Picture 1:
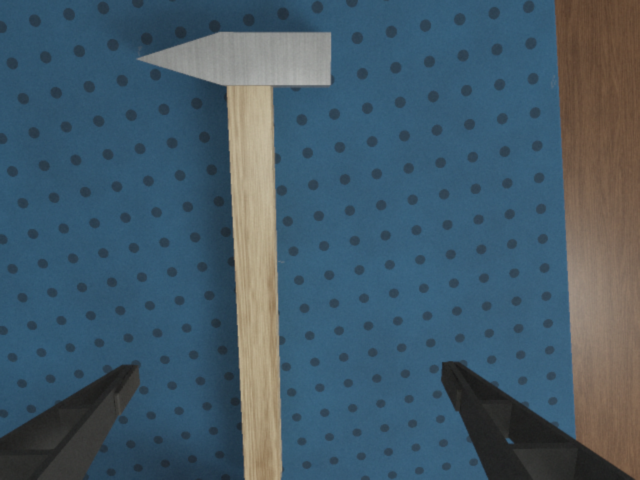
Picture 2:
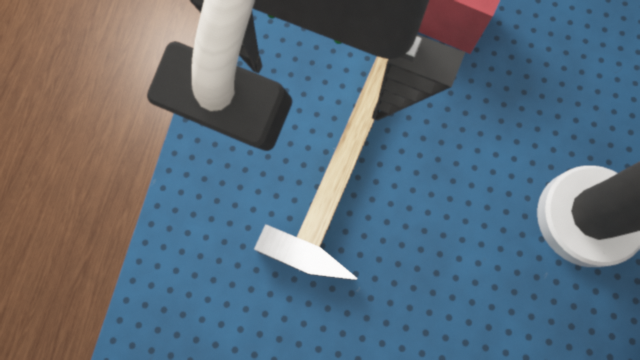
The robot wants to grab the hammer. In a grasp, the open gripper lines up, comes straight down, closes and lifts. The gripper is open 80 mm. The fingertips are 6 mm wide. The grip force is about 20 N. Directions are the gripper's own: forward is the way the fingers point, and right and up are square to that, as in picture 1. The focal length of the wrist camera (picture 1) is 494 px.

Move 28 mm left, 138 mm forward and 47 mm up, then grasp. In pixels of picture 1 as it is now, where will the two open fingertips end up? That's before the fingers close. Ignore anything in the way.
(167, 152) and (324, 152)

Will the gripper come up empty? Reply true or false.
false

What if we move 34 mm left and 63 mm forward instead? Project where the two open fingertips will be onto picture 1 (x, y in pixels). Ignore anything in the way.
(104, 291) and (311, 290)

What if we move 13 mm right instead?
(187, 373) and (488, 370)

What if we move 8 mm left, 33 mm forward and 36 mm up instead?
(140, 214) and (396, 213)

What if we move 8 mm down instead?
(142, 402) and (439, 399)
